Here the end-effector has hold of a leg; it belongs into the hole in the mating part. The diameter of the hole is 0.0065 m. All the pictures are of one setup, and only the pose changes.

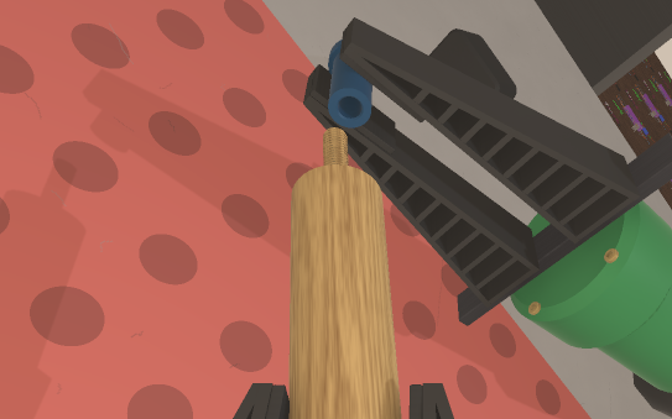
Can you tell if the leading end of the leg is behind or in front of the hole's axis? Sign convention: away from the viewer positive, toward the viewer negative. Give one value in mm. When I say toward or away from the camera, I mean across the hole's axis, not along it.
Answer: -3.8
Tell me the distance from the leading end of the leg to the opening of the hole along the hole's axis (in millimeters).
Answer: 20.6 mm

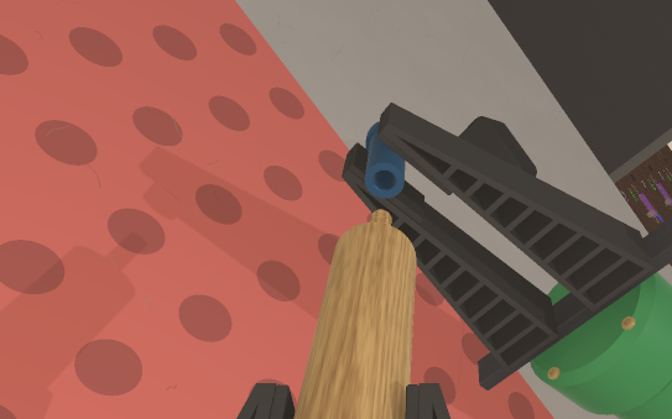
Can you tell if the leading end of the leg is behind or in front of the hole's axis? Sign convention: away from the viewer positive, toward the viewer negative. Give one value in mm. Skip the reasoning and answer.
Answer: 1.3
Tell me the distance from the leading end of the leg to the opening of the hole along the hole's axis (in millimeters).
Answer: 18.7 mm

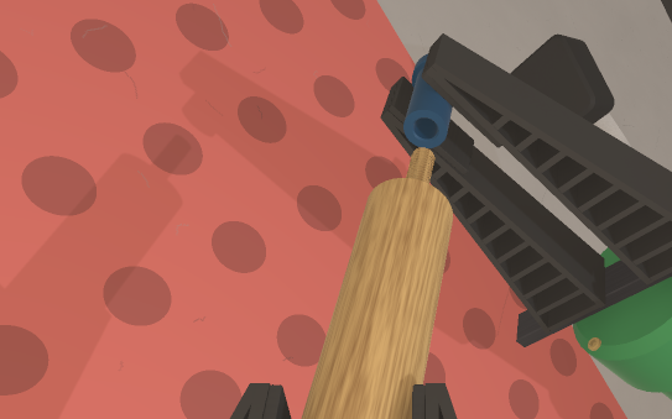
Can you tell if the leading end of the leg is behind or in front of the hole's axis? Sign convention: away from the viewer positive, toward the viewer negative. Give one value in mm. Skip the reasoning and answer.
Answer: -0.5
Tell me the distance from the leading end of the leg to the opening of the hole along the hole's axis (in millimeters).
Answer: 11.9 mm

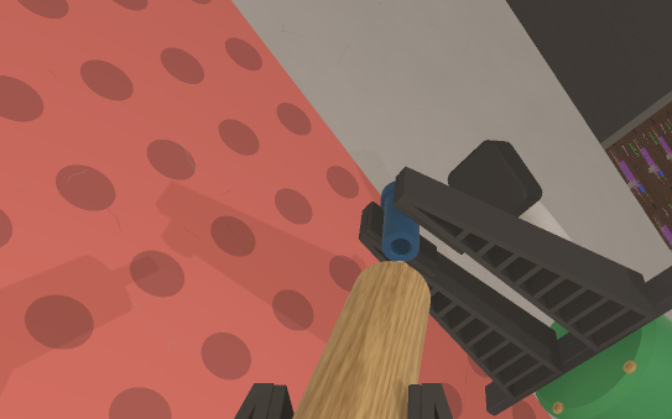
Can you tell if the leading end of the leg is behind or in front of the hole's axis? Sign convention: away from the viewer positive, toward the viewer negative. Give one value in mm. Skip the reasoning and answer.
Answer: -4.0
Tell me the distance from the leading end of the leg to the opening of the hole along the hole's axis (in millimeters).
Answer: 14.9 mm

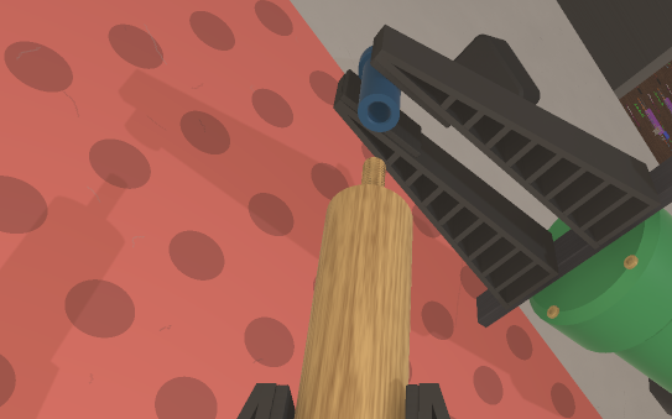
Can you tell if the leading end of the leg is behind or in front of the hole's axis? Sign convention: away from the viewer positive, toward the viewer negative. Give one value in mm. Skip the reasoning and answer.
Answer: 1.6
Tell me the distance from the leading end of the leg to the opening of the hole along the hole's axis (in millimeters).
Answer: 22.8 mm

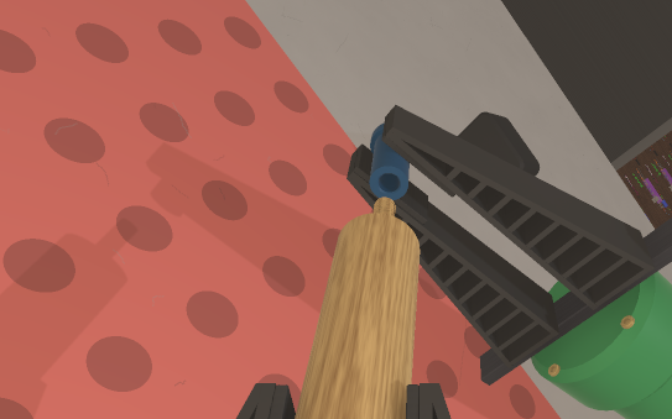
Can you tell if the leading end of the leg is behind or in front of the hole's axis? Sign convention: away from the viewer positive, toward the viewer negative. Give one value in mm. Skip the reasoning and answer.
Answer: -5.2
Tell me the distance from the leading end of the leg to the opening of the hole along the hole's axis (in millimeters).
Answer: 20.6 mm

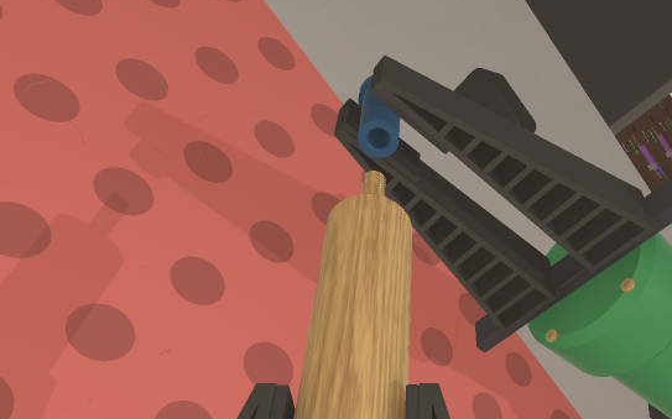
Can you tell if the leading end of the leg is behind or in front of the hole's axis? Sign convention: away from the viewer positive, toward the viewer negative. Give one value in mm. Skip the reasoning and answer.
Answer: 0.0
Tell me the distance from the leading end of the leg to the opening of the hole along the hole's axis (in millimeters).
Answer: 20.8 mm

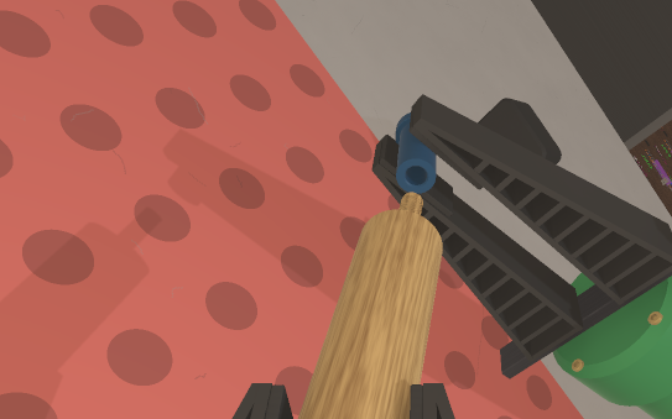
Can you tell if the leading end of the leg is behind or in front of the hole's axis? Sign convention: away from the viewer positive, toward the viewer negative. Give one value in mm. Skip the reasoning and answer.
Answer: -3.4
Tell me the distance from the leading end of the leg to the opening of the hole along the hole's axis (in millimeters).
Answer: 18.0 mm
